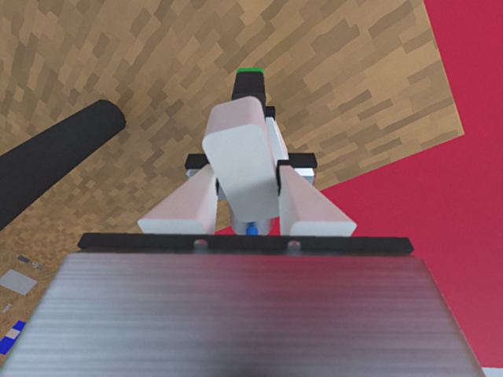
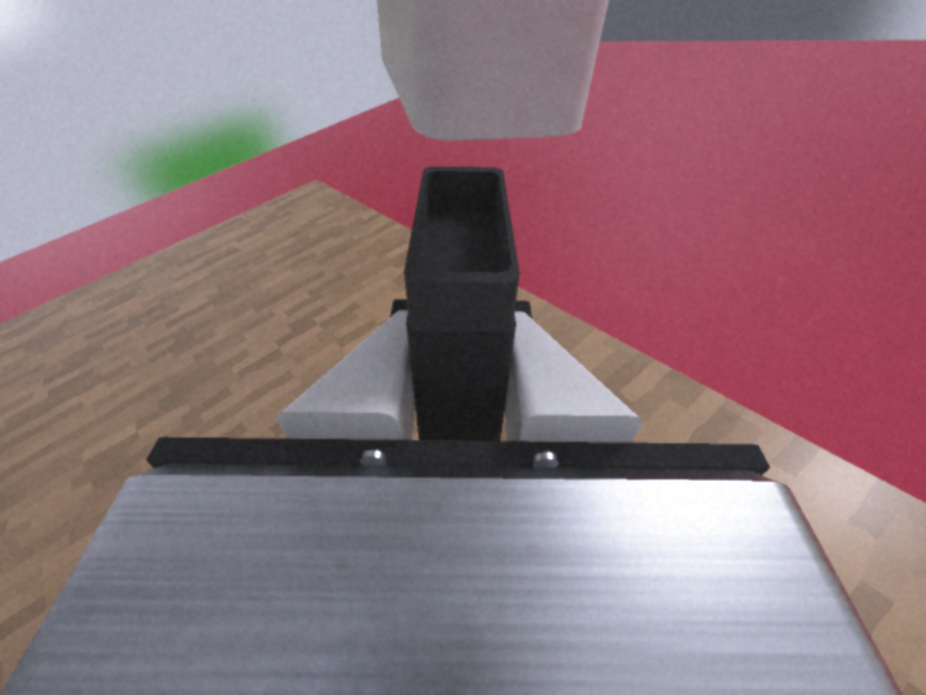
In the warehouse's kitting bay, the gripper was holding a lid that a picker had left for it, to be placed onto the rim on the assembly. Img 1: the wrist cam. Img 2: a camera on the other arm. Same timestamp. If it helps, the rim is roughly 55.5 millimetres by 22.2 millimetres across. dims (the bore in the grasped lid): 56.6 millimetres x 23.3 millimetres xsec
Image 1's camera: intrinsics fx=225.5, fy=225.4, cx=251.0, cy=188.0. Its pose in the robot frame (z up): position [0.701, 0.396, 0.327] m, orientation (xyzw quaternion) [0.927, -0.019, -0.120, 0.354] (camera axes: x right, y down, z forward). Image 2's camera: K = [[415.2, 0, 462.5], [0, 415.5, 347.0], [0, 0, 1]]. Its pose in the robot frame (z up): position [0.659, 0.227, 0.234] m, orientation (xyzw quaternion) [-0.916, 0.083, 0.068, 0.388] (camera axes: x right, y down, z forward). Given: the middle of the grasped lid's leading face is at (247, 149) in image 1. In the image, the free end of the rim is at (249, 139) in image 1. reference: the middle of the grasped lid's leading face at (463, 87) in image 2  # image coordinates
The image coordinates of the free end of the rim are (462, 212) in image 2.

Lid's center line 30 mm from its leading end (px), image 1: (248, 180)
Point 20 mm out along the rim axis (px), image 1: (248, 154)
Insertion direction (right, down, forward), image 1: [0.01, -0.67, 0.74]
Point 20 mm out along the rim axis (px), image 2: (463, 118)
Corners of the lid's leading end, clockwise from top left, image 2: (379, 56), (488, 55), (593, 135), (419, 143)
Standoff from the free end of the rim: 23.9 mm
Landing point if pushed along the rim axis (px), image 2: (462, 199)
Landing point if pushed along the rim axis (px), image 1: (248, 130)

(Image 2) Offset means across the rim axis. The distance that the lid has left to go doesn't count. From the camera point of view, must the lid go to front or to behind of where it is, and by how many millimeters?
To front, 6.8 mm

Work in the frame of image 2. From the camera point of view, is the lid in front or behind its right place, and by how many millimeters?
Behind, 6.8 mm

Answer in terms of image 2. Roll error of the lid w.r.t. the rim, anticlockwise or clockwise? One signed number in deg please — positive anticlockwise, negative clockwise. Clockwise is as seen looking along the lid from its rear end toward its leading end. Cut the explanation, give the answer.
14

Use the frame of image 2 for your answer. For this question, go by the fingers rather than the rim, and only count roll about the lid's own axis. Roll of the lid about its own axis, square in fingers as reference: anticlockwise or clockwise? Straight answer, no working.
Anticlockwise

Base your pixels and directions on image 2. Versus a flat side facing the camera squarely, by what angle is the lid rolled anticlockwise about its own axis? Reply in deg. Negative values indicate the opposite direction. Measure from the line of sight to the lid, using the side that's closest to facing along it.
14

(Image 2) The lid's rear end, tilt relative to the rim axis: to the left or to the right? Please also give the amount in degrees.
Right, 1°

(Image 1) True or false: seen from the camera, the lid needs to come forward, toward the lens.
False

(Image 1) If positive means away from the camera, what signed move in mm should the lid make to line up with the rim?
+6.8 mm
